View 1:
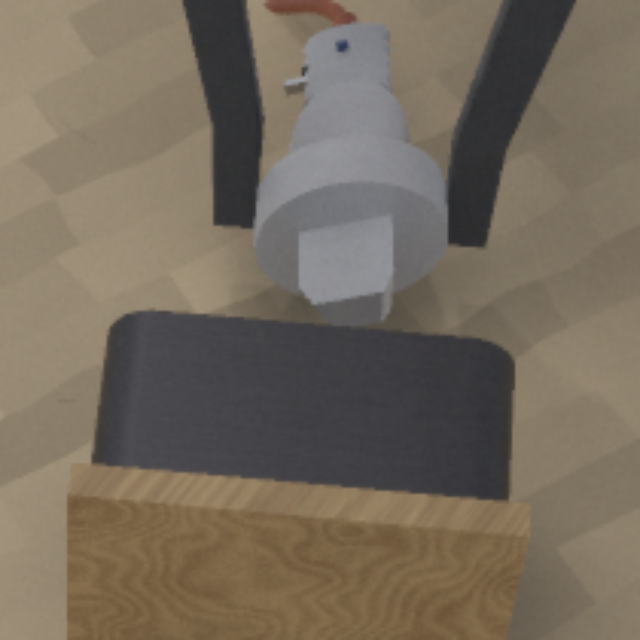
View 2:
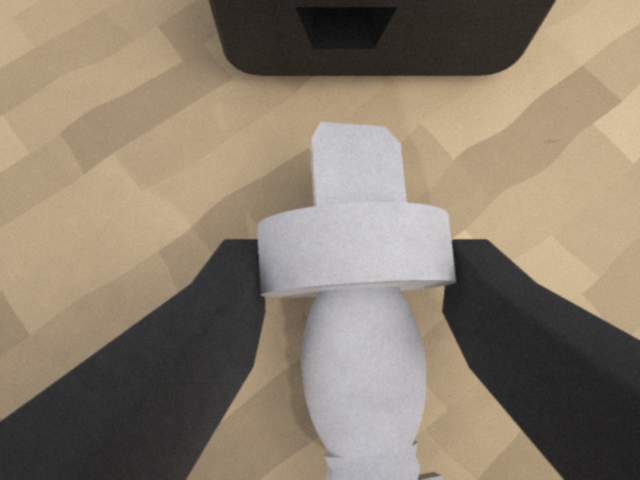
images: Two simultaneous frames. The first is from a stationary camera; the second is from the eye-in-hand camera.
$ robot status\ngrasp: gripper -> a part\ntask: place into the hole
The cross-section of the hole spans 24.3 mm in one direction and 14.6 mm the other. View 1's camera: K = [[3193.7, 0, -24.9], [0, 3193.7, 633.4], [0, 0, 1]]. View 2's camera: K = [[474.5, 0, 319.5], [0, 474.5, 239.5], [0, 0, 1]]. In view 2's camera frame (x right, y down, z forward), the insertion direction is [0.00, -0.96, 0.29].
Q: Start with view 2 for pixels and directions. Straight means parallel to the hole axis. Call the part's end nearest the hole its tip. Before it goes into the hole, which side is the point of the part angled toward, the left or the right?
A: It's angled toward the left.
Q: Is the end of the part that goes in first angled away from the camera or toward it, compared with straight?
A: toward
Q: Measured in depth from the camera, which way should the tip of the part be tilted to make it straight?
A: Away from the camera
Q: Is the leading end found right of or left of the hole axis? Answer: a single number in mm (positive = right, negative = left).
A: -0.1
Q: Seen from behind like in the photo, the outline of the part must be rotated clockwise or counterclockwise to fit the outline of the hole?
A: counterclockwise
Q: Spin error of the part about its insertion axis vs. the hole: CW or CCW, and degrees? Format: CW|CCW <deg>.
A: CW 18
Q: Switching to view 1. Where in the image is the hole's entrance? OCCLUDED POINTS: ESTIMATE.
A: [344, 417]
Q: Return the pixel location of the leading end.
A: [352, 312]
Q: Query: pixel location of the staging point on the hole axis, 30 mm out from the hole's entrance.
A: [352, 307]
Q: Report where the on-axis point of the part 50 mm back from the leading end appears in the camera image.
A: [349, 156]
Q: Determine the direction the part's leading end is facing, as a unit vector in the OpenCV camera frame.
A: [-0.06, 0.78, -0.63]
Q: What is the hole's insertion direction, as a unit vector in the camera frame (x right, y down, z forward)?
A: [-0.12, 0.84, -0.52]
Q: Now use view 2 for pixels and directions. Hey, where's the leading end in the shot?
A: [346, 132]
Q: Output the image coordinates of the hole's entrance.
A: [344, 29]
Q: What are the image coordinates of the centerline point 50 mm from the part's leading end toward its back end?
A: [364, 351]
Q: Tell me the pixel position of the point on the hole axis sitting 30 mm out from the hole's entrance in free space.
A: [346, 136]
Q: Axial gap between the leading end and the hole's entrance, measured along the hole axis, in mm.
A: 28.8 mm
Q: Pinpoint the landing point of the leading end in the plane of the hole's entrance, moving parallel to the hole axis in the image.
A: [344, 30]
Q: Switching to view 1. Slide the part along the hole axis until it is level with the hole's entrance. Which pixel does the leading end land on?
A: [344, 418]
